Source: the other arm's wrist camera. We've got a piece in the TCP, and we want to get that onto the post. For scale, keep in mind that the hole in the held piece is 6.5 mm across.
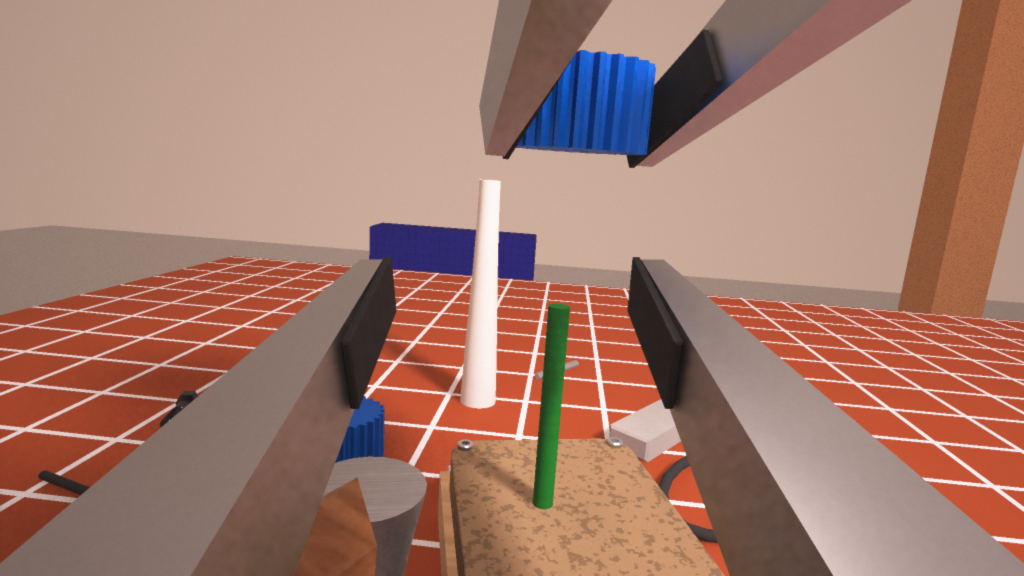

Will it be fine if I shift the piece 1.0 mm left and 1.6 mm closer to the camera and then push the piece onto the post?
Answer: No. That move goes the wrong way. Move the piece 1.0 mm left and 1.6 mm farther from the camera. Then guide it straight on.
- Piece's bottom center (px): (575, 150)
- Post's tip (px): (559, 306)
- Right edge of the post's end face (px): (570, 307)
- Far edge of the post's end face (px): (559, 303)
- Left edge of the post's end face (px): (548, 305)
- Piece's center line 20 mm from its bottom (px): (582, 71)
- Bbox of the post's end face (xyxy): [548, 303, 570, 308]
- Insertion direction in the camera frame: [-0.06, 0.98, 0.21]
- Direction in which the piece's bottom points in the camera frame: [-0.06, 0.98, 0.21]
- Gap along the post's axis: 43.3 mm
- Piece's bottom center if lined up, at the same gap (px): (572, 150)
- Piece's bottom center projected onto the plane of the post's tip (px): (562, 307)
